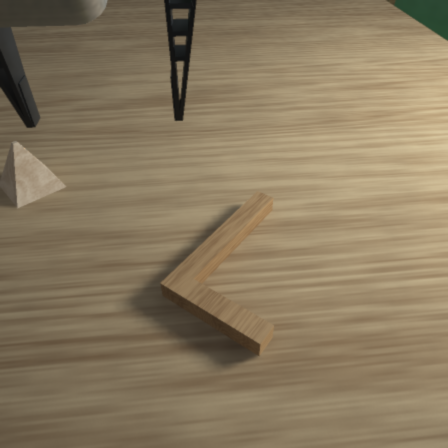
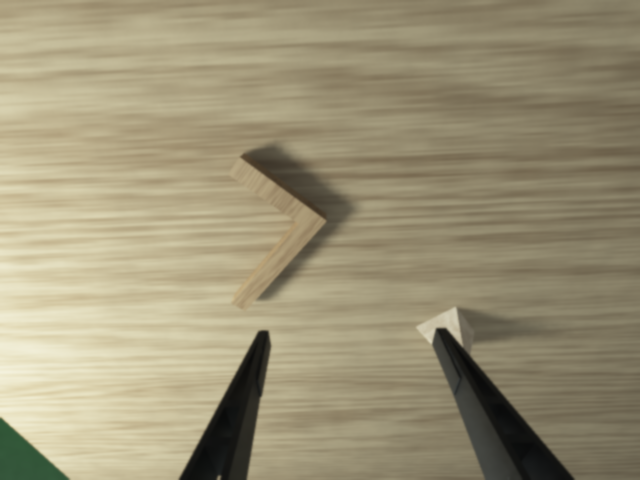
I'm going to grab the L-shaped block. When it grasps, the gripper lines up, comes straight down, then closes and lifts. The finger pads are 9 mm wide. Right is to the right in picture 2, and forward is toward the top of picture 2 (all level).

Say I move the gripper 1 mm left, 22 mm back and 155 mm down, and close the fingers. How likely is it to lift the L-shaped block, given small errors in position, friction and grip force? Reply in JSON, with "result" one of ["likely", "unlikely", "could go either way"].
{"result": "unlikely"}
